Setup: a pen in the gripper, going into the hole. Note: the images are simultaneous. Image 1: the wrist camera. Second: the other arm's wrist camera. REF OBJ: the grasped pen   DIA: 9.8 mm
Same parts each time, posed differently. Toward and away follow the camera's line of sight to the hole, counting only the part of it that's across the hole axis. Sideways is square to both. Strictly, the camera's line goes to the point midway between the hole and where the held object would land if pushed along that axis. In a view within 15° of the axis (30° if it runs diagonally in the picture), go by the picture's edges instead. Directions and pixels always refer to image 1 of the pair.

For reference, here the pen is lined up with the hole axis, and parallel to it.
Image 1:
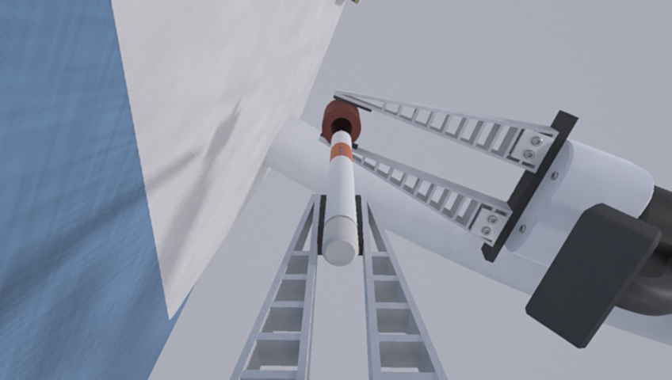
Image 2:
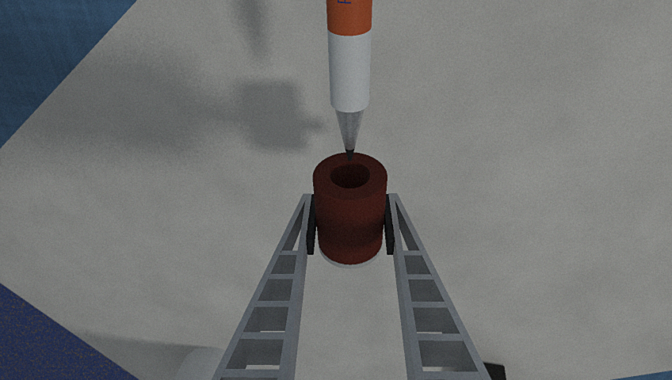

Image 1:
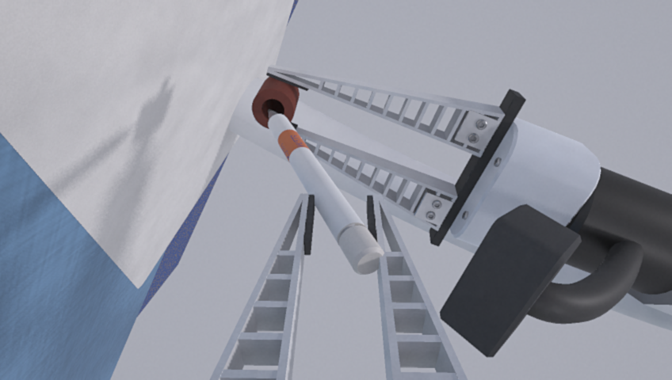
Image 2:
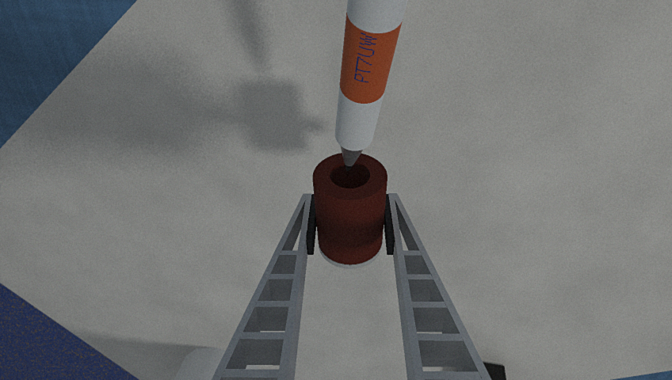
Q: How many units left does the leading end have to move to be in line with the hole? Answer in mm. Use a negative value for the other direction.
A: -1.7
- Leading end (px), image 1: [269, 110]
